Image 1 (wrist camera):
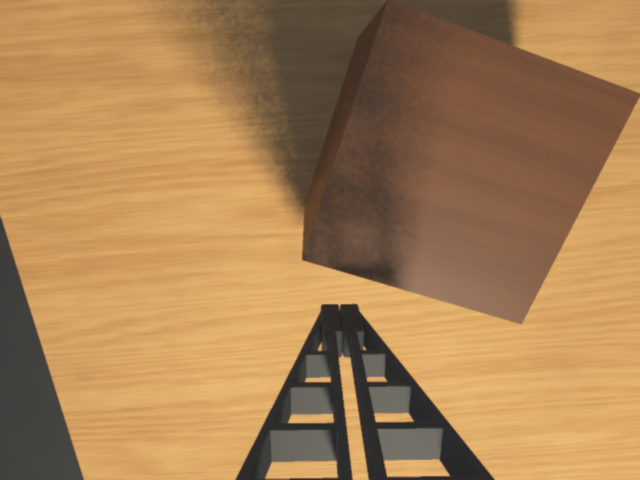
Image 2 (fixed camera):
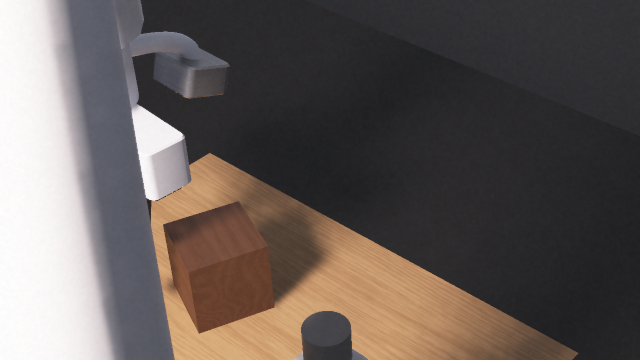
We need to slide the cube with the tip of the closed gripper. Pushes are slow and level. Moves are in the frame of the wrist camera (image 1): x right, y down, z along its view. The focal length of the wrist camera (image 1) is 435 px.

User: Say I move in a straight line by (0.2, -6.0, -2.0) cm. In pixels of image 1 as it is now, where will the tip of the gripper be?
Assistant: (350, 130)

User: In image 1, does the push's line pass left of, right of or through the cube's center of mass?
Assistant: Left of it

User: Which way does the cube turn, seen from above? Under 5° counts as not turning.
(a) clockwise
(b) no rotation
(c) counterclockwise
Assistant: a

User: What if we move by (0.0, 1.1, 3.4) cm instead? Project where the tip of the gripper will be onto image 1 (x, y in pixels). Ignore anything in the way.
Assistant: (335, 327)

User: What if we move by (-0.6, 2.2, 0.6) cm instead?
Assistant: (322, 373)
